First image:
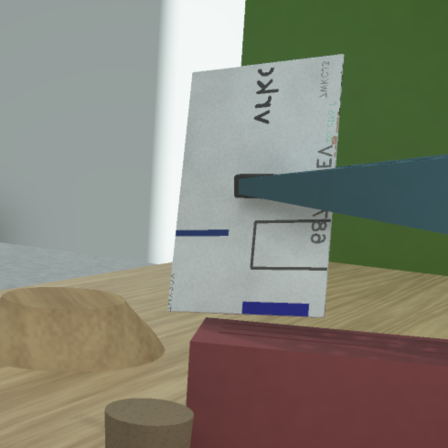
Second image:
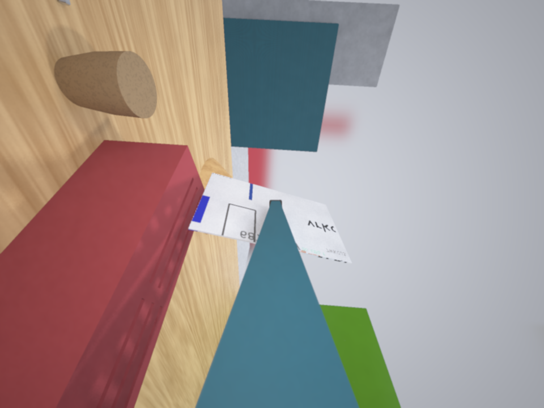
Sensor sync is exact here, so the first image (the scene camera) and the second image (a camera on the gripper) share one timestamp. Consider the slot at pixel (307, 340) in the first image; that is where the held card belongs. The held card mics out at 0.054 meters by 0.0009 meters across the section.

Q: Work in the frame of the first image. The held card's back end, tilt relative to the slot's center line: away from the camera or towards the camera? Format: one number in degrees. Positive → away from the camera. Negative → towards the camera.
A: 18
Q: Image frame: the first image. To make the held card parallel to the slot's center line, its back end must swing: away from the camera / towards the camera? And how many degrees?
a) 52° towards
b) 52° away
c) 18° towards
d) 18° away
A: c
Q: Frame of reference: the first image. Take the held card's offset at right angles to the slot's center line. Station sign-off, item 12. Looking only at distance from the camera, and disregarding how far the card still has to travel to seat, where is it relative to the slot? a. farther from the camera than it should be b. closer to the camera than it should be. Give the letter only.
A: a
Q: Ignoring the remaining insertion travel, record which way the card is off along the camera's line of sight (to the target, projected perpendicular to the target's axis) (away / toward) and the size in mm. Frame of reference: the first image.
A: Away, 7 mm
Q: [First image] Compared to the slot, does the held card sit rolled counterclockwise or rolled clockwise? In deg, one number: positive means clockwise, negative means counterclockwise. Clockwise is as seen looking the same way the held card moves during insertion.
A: 19
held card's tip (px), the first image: (241, 314)
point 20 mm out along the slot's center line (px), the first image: (312, 277)
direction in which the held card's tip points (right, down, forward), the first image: [-0.11, 0.98, -0.16]
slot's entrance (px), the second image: (175, 221)
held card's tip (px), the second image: (202, 195)
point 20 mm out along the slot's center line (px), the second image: (217, 224)
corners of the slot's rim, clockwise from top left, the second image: (192, 177), (193, 180), (151, 282), (149, 281)
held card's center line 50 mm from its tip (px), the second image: (285, 216)
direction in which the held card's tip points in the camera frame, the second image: [-0.94, -0.25, -0.23]
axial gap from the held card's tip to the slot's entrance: 5 mm
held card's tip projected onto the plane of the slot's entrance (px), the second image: (193, 194)
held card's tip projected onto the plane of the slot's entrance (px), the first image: (240, 330)
